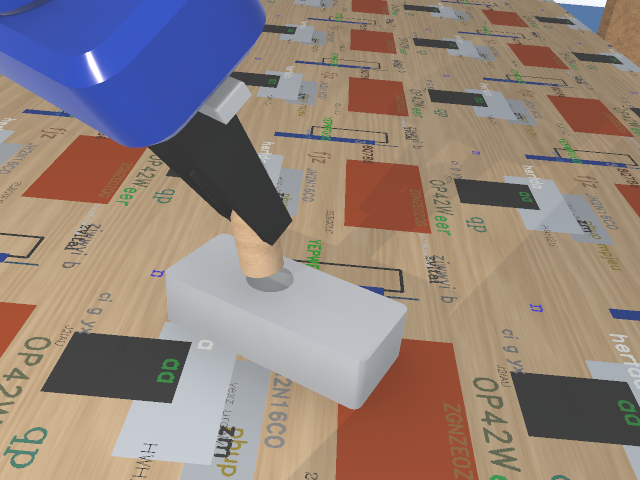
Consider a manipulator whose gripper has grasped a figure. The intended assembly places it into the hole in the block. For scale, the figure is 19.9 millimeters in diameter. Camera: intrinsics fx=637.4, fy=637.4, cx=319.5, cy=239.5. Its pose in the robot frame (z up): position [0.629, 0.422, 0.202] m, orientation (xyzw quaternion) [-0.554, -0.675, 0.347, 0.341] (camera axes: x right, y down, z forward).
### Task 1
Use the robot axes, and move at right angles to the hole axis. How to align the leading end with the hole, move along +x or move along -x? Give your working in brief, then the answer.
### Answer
Move right ≈ 3.6 mm, along [-0.20, 0.98, 0.00]
Move to the far side ≈ 3.3 mm, along [-0.98, -0.20, 0.00]
x: 3.6 × -0.2 + 3.3 × -0.98 = -4.0 mm
So: -x
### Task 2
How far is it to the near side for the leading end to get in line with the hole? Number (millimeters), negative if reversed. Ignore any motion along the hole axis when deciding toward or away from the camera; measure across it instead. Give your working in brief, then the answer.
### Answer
Leading end at [262, 266], hole at [269, 277]
Gap along the axis ≈ 8.7 mm
Pushed straight in, it lands at [262, 281]
Its miss has a component of 4.2 px to the near side
Scale that way ≈ 1.25 px/mm
Offset = 4.2 / 1.25 = 3.4 mm
So: -3.4
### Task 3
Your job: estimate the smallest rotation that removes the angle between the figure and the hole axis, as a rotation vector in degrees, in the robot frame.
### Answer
[-10, -1, 0]
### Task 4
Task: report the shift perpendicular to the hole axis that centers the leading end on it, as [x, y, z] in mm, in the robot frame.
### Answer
[-4.0, 2.9, 0.0]
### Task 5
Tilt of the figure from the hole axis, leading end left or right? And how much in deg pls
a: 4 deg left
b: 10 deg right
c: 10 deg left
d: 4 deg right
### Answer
b
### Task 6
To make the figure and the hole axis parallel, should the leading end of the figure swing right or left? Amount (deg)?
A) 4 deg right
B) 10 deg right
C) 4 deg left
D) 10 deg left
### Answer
D
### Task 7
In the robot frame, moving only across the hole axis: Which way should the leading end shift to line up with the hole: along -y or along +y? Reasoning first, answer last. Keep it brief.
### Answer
Move right ≈ 3.6 mm, along [-0.20, 0.98, 0.00]
Move to the far side ≈ 3.3 mm, along [-0.98, -0.20, 0.00]
y: 3.6 × 0.98 + 3.3 × -0.2 = 2.9 mm
So: +y
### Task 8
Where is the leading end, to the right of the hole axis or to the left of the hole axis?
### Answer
Left
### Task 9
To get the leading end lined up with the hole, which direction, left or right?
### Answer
Right
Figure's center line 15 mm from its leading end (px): [257, 238]
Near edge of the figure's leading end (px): [261, 278]
